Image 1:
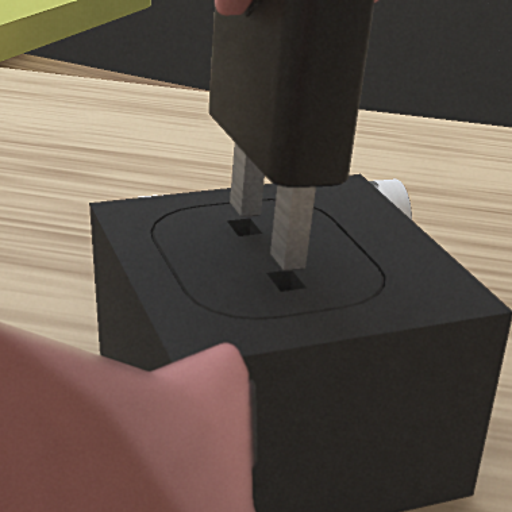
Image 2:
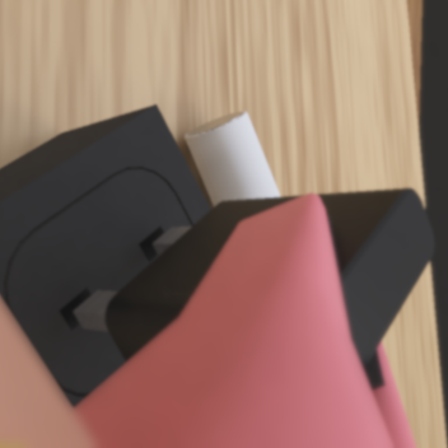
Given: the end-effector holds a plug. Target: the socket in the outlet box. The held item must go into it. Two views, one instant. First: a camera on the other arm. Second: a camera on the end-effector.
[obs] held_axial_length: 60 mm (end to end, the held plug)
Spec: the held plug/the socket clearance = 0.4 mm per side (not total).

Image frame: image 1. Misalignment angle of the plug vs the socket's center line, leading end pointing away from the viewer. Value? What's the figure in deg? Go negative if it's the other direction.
-1.0
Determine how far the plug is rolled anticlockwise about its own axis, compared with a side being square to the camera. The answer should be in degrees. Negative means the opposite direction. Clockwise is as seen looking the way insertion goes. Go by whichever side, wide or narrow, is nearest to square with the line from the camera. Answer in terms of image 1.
22.7
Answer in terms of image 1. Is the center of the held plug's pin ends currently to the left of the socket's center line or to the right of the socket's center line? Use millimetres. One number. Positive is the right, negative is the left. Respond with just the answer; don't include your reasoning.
0.0
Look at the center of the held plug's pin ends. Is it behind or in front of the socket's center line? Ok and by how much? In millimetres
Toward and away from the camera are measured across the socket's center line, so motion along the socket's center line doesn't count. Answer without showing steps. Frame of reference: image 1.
0.0 mm
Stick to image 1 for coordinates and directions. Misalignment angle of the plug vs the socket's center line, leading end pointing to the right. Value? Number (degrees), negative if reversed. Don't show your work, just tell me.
-2.9
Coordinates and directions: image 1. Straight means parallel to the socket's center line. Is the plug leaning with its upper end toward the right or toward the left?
Its upper end is leaning toward the right.
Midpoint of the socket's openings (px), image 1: (264, 252)
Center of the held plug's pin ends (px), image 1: (265, 235)
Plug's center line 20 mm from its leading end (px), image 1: (276, 126)
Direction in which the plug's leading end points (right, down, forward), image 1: [-0.09, 0.82, 0.57]
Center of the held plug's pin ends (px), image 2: (129, 274)
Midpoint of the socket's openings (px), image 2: (119, 274)
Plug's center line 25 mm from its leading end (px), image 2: (215, 276)
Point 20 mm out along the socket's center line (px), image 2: (182, 271)
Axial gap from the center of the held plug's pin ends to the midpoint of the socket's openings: 3.3 mm
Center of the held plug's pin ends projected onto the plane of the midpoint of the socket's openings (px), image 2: (119, 274)
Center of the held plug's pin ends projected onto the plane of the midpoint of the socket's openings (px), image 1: (264, 252)
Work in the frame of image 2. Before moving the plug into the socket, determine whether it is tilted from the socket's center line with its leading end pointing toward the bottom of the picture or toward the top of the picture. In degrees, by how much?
2.6 deg up
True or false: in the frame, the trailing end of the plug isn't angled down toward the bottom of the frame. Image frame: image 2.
False
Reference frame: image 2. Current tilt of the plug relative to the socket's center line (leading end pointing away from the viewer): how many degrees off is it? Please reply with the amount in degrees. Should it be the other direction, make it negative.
-1.7
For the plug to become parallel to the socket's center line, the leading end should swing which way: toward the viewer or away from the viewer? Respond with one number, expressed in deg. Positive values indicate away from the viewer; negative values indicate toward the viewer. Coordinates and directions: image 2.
1.7
